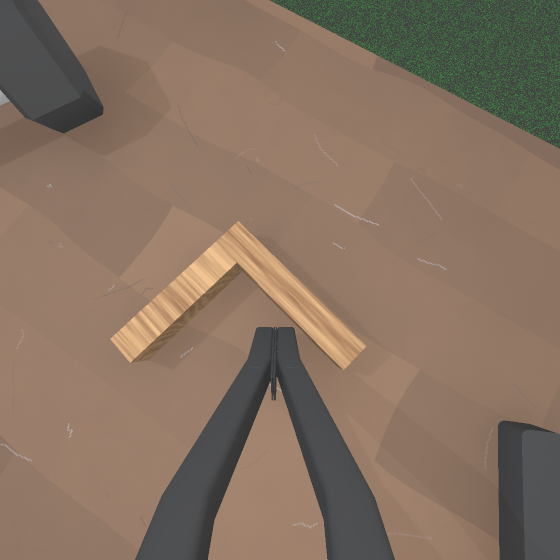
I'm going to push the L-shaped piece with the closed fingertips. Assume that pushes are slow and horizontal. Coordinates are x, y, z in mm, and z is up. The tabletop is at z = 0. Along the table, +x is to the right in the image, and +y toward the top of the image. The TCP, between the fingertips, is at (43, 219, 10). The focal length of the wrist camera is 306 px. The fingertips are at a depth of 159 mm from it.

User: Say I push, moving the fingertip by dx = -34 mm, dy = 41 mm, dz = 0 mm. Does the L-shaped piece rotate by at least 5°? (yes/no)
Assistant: no

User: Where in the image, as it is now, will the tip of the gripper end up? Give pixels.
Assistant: (213, 261)

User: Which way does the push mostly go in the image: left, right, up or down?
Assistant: up

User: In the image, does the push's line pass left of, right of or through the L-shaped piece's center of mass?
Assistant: Through it
